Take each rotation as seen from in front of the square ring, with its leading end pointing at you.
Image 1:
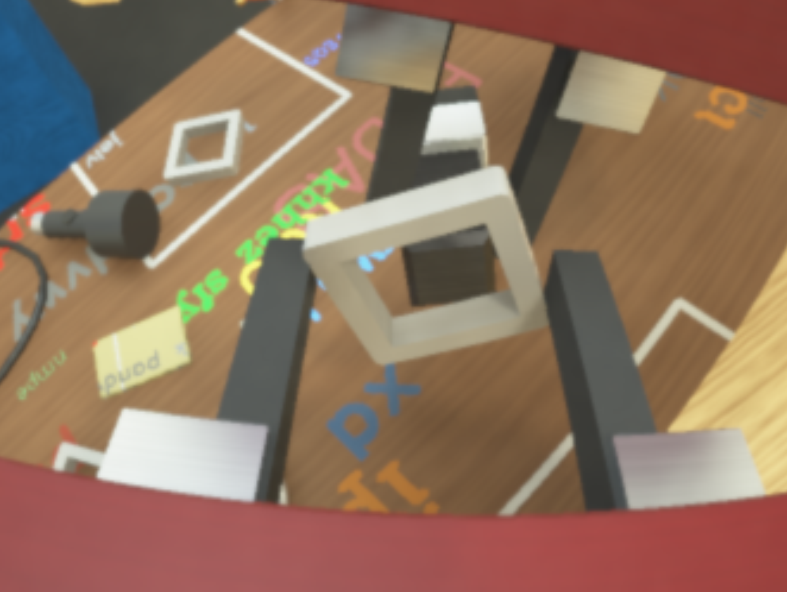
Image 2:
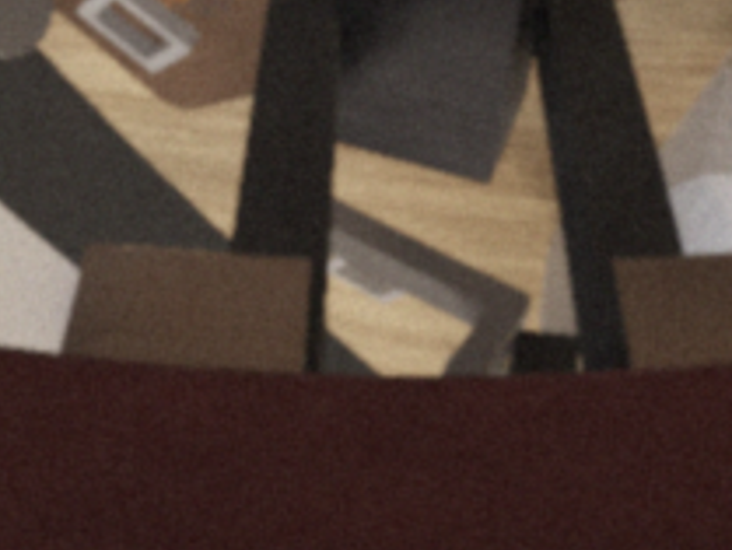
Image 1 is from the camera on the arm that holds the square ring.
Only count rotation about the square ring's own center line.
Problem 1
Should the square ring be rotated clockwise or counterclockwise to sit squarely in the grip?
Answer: counterclockwise
